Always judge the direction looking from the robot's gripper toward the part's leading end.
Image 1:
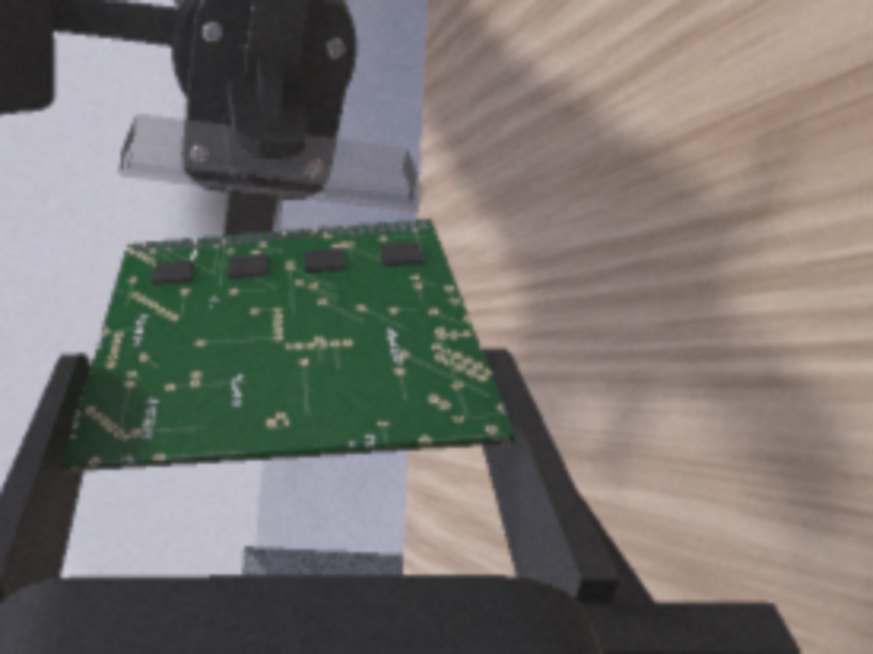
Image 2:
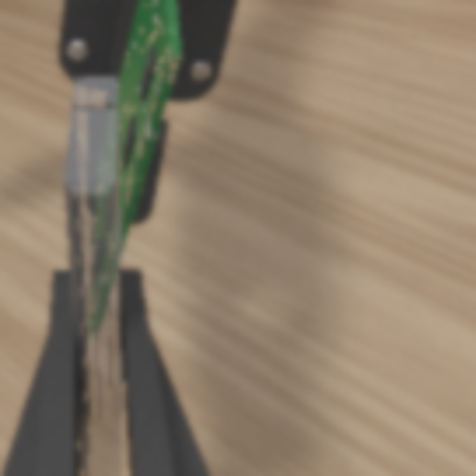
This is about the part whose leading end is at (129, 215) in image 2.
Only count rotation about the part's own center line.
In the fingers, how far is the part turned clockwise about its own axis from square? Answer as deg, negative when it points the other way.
-4

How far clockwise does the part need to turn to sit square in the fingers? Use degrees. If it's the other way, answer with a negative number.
4
